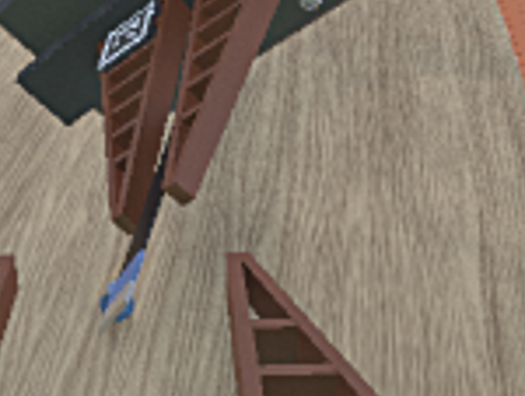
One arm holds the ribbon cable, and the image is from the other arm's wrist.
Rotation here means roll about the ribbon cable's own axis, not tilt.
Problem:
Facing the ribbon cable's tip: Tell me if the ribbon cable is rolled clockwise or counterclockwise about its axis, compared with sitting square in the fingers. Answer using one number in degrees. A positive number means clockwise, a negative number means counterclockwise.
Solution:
-19.8
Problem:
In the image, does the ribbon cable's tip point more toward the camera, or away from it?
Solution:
toward
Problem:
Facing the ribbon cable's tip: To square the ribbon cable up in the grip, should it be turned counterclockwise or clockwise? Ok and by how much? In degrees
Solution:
clockwise, 19.8 degrees
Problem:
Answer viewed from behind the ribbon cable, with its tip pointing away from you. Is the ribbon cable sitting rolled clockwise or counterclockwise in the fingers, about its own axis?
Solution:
clockwise
